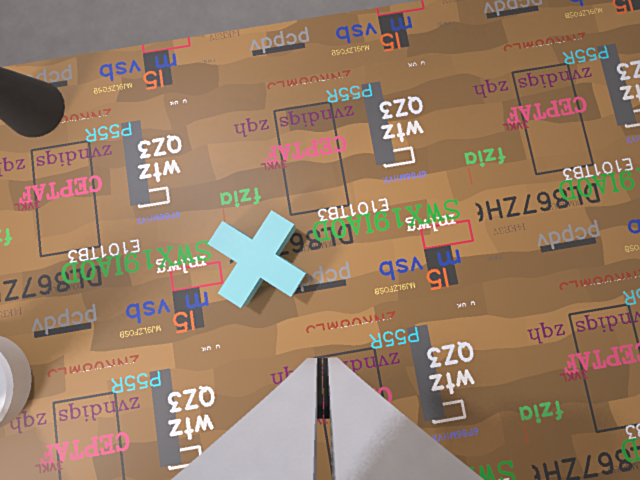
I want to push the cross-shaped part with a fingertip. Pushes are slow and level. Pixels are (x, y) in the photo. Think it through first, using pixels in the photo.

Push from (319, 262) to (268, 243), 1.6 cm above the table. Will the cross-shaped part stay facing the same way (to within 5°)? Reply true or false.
Center of mass: (259, 258)
Looking along the push, its line passes 1.7 cm right of the center of mass.
Pushing on the right turns it counterclockwise.
Answer: false
